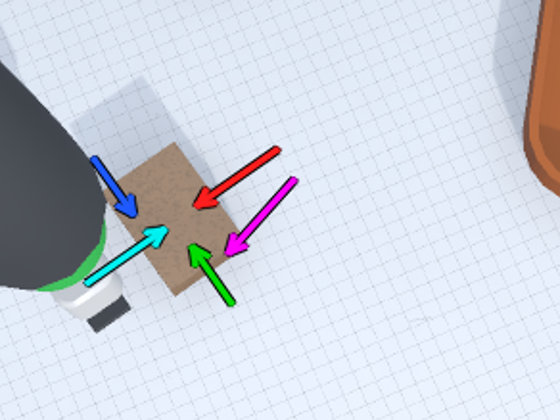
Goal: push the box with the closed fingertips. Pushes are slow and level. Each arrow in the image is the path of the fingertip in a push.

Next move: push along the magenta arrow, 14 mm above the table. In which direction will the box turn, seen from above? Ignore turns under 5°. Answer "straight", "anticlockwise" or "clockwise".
clockwise
